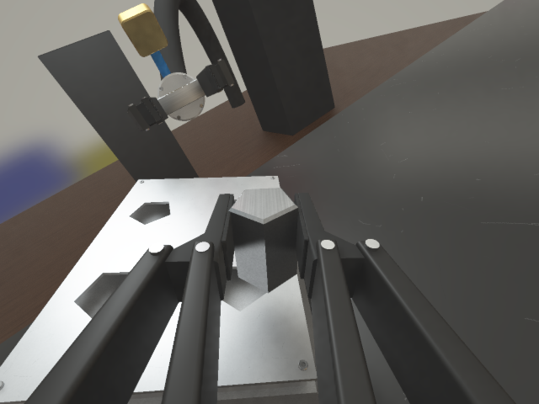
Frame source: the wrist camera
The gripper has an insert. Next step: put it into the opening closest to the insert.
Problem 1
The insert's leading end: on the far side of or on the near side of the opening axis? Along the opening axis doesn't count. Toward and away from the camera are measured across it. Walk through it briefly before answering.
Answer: Leading end at (267, 270), opening at (240, 284)
Gap along the axis ≈ 25.2 mm
Pushed straight in, it lands at (267, 299)
Its miss has a component of 17.4 px to the near side
Scale that way ≈ 1.45 px/mm
Offset = 17.4 / 1.45 = 12.0 mm
So: Near side
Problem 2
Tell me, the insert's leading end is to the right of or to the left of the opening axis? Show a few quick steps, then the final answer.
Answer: Leading end at (267, 270), opening at (240, 284)
Gap along the axis ≈ 25.2 mm
Pushed straight in, it lands at (267, 299)
Its miss has a component of 25.8 px right
Scale that way ≈ 1.7 px/mm
Offset = 25.8 / 1.7 = 15.2 mm
So: Right
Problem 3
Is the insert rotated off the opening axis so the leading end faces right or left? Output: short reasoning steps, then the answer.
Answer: Leading end at (267, 270)
30 mm back along its center line: (264, 223)
If it were straight, that would be at (267, 225)
The difference has a component of 2.6 px left
At about 2.21 px/mm, that's 2.6 / 2.21 = 1.2 mm
Its back end leans asin(1.2 / 30) = 2° that way, so its leading end points right
So: Right
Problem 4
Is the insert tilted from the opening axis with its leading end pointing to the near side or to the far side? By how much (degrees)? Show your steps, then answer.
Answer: Leading end at (267, 270)
30 mm back along its center line: (264, 223)
If it were straight, that would be at (267, 225)
The difference has a component of 2.6 px to the far side
At about 1.42 px/mm, that's 2.6 / 1.42 = 1.8 mm
Its back end leans asin(1.8 / 30) = 3° that way, so its leading end points to the near side
So: Near side, 3°
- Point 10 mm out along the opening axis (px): (239, 273)
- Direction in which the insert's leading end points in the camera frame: [0.04, 0.86, 0.52]
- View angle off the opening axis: 38°
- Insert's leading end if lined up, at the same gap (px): (238, 255)
